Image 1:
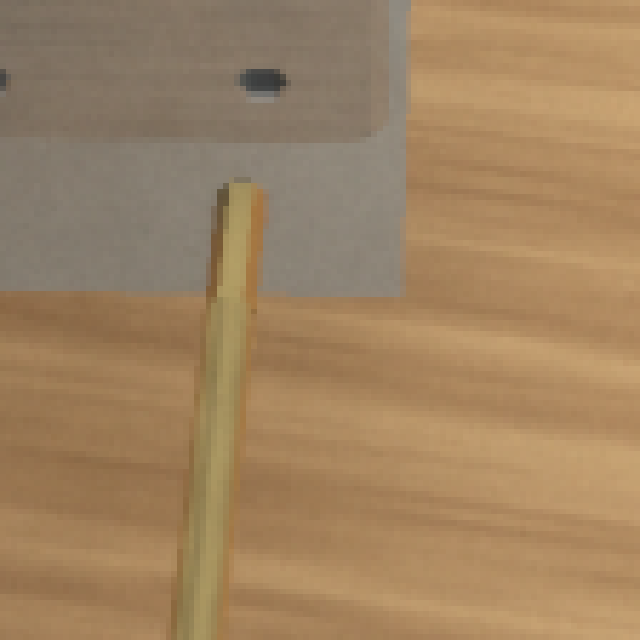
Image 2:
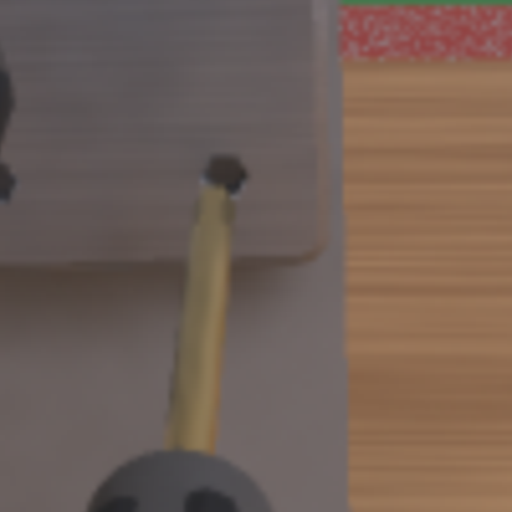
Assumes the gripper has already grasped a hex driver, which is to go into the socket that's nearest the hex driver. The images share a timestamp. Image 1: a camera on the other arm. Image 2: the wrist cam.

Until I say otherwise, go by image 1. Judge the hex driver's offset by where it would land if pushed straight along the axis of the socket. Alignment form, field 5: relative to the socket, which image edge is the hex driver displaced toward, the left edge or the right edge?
Left edge

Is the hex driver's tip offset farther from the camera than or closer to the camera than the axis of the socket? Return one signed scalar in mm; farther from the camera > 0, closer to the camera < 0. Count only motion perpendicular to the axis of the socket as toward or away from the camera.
0.3

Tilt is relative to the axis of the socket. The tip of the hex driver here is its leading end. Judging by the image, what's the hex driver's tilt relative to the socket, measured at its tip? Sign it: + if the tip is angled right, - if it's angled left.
2°

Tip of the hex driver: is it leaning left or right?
Right.

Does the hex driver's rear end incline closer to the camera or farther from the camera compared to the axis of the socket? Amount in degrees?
6° farther

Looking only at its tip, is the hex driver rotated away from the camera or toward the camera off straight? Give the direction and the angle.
Toward the camera, 6°

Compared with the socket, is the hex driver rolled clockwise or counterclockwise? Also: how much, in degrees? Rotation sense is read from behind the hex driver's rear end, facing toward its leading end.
Hard to tell from this view: somewhere between 18° clockwise and 13° counterclockwise. I'd look again from closer, or from another side.
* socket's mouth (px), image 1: [262, 84]
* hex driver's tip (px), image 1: [242, 189]
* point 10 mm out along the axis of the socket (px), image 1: [256, 190]
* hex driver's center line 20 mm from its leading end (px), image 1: [217, 436]
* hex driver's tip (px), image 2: [214, 202]
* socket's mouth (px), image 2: [224, 177]
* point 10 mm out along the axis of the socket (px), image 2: [226, 200]
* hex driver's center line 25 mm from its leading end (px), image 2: [204, 300]
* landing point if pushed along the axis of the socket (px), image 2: [213, 179]
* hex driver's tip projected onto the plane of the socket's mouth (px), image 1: [248, 86]
